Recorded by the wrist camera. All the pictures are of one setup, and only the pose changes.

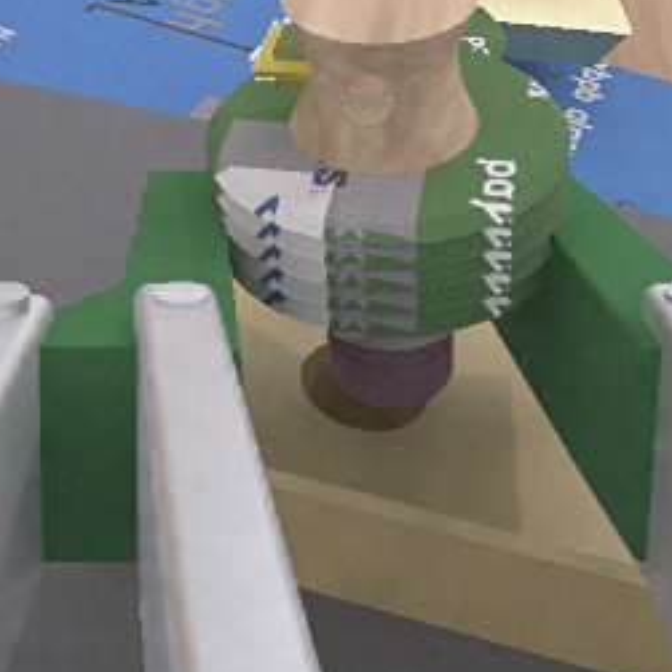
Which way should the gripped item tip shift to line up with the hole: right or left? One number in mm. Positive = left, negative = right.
2.6
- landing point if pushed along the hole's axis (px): (387,383)

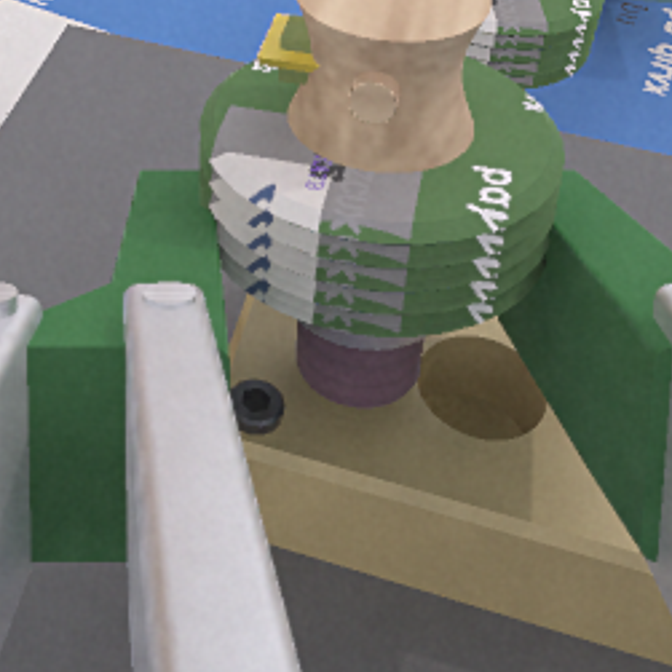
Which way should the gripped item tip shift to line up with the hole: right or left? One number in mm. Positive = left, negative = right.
-14.5
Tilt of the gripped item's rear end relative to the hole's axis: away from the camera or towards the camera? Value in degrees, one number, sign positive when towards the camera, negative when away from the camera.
-5
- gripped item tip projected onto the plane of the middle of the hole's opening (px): (356,369)

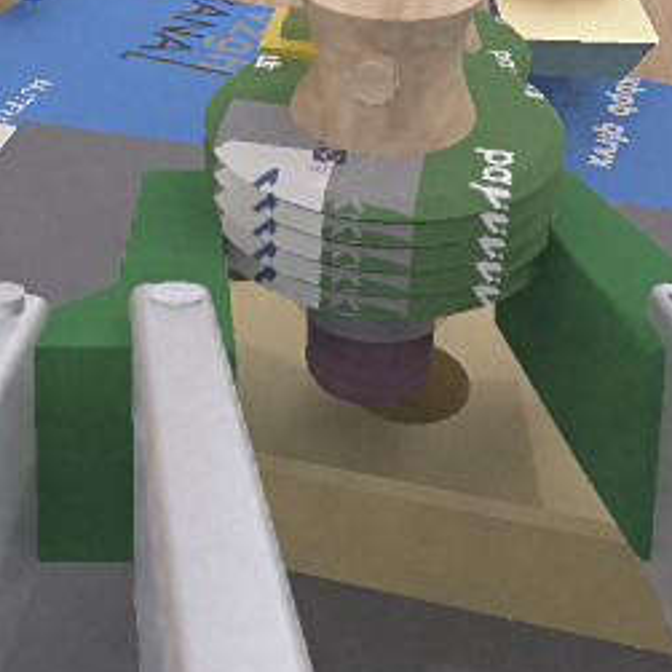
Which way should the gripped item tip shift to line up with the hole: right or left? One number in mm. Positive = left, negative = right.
-4.7
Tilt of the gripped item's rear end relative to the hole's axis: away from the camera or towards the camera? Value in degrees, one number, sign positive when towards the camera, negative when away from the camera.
0
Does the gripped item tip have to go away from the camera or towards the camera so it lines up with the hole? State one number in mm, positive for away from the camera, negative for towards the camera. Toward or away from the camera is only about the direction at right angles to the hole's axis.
3.8
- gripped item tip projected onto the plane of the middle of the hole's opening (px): (365,395)

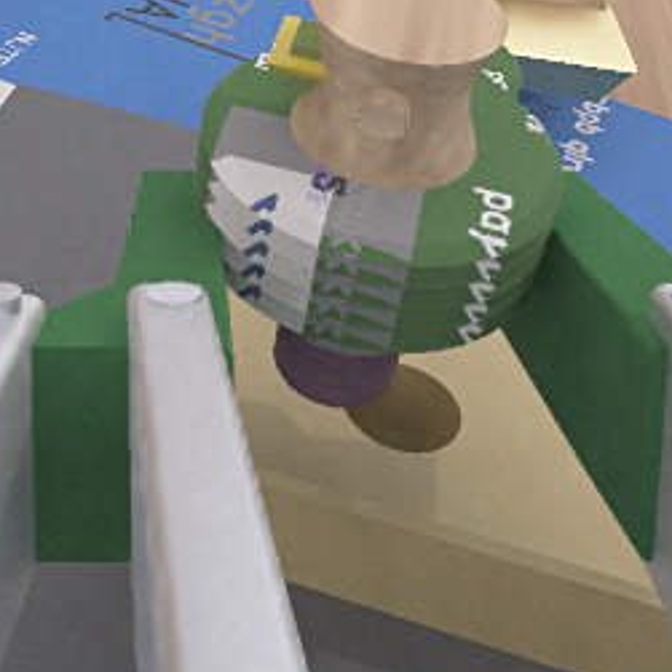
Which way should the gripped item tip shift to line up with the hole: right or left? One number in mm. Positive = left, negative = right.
-9.3
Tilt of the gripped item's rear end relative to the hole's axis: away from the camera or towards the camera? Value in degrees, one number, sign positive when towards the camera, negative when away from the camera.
3
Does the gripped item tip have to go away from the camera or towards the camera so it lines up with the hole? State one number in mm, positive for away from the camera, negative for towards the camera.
7.9
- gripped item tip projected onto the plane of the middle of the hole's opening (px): (317,426)

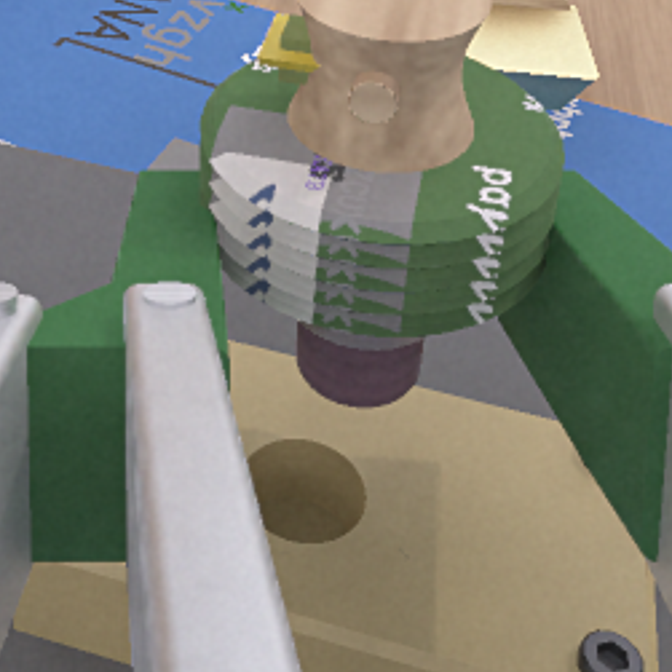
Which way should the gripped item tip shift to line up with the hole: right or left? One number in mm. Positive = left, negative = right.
3.9
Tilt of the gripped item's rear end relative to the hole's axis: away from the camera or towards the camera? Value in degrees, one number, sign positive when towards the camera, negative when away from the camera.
-1
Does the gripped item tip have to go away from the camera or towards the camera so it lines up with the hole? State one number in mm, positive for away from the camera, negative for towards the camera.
-7.6
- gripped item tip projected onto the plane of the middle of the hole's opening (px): (342,448)

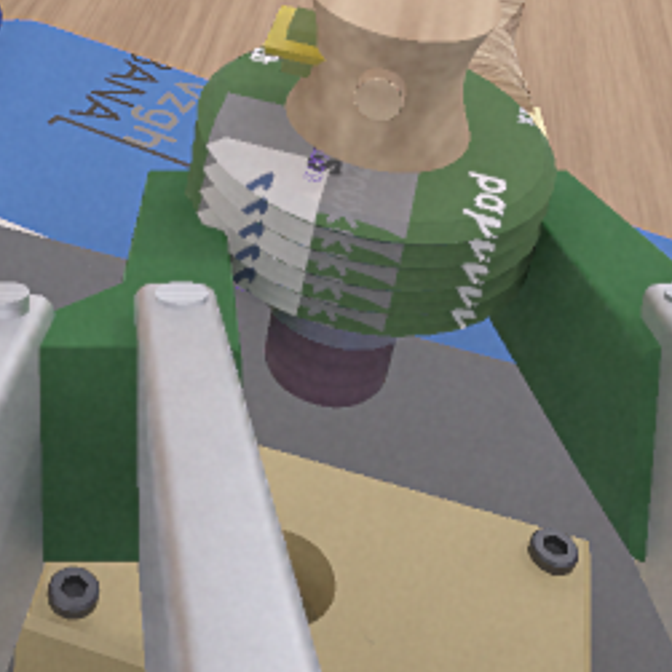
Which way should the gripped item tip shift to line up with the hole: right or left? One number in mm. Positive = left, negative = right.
0.1
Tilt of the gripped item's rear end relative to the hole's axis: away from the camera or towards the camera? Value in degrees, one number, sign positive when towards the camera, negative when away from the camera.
-1
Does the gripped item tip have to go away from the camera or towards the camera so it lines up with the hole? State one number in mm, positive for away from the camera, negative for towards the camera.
0.0
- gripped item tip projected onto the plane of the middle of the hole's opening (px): (279,576)
